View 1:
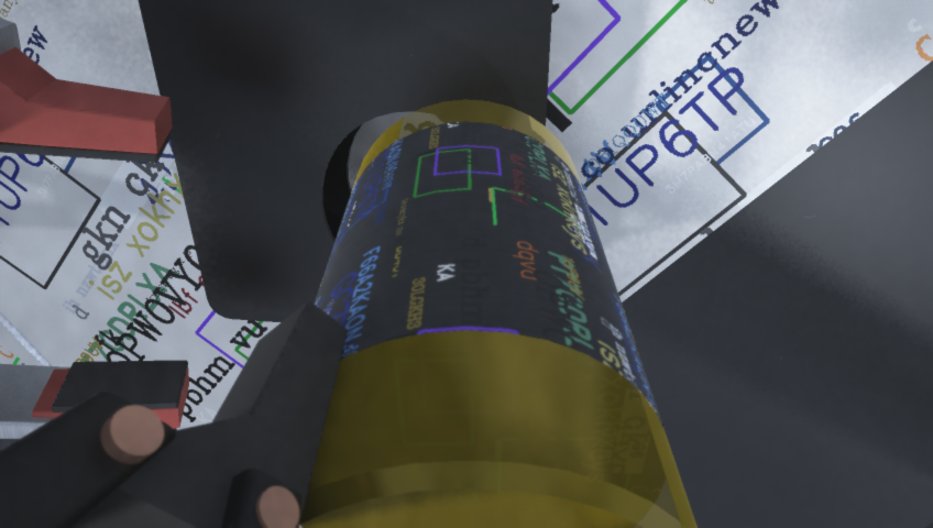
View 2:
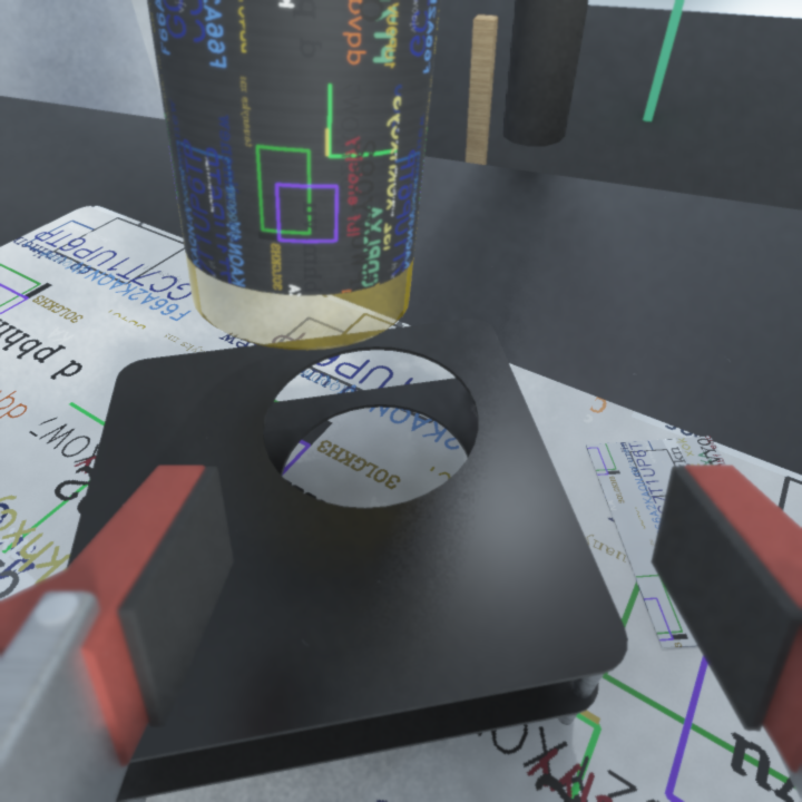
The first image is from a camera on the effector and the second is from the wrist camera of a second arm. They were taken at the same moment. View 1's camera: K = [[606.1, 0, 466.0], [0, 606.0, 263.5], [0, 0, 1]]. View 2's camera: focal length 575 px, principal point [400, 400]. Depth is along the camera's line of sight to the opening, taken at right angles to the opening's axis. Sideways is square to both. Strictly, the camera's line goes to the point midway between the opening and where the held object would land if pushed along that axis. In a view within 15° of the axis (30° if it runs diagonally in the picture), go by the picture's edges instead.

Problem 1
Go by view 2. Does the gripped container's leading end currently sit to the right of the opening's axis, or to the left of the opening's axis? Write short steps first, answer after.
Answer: Leading end at [304, 296], opening at [370, 416]
Gap along the axis ≈ 33.7 mm
Pushed straight in, it lands at [318, 375]
Its miss has a component of 46.6 px to the left
Scale that way ≈ 2.99 px/mm
Offset = 46.6 / 2.99 = 15.6 mm
Final answer: Left
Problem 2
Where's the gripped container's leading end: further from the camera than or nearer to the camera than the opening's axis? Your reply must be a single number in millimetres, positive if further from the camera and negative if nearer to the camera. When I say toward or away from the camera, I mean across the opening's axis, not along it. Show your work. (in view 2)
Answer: View 2: leading end at [304, 296], opening at [370, 416]
View 1: leading end at [467, 206], opening at [416, 210]
Let g be the gap along the axis, d the offset away from view 2's camera, and s the offset to the right in view 2
s ≈ -15.6 mm
In view 2 it looks 38.6 mm out along the axis: 0.68 g + 0.74 d + 0.05 s = 38.6
In view 1 it looks -7.9 mm out along the axis: 0.42 g - 0.43 d + 0.8 s = -7.9
Solving: g = 33.7 mm, d = 22.3 mm
Final answer: +22.3
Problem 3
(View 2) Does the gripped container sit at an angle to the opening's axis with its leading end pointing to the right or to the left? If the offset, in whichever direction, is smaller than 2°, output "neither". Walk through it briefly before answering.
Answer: Leading end at [304, 296]
50 mm back along its center line: [300, 118]
If it were straight, that would be at [273, 126]
The difference has a component of 27.0 px to the right
At about 4.07 px/mm, that's 27.0 / 4.07 = 6.6 mm
Its back end leans asin(6.6 / 50) = 8° that way, so its leading end points to the left
Final answer: Left
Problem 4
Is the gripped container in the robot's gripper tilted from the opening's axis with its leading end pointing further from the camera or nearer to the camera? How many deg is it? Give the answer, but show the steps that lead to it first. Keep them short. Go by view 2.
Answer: If it were straight, the gripped container would be seen about 55° from end-on
It's seen about 62° from end-on
Its back end leans 62 - 55 = 7° further from the camera, so its leading end points nearer to the camera
Final answer: Nearer, 7°
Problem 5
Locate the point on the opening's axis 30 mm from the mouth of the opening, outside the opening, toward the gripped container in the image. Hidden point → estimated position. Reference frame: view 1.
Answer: [397, 246]
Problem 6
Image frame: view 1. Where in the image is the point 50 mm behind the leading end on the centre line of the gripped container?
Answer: [467, 318]
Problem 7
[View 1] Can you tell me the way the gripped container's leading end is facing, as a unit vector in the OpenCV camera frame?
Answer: [0.00, -0.57, 0.82]
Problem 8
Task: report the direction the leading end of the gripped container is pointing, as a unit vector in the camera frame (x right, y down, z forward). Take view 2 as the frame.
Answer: [-0.09, 0.79, 0.61]
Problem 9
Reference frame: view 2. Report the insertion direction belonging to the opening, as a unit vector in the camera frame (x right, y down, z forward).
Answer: [0.03, 0.69, 0.72]
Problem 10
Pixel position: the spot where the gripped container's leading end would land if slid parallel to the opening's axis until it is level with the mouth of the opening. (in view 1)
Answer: [480, 169]
